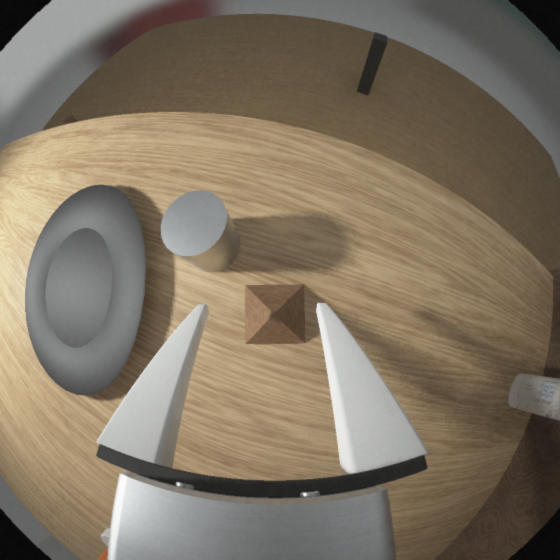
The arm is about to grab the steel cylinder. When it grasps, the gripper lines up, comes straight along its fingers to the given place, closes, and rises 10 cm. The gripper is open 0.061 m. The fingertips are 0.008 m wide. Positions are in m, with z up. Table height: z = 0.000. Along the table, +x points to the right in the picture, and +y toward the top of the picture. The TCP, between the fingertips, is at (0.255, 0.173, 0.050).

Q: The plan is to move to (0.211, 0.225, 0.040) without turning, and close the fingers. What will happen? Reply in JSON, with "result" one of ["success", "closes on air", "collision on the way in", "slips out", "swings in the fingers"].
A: {"result": "success"}

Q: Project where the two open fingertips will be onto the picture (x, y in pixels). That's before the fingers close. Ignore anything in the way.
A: (159, 232) and (242, 226)

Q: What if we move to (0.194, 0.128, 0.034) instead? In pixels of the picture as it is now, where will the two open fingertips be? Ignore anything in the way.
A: (138, 367) and (216, 376)

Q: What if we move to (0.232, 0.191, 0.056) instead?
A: (169, 275) and (275, 273)

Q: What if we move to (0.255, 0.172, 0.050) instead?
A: (208, 309) and (316, 308)

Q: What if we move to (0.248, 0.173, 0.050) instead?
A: (196, 307) and (303, 307)

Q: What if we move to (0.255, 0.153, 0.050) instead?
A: (207, 343) and (316, 342)

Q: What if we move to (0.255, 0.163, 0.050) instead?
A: (207, 326) and (316, 326)

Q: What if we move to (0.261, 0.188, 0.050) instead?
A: (219, 281) and (327, 279)
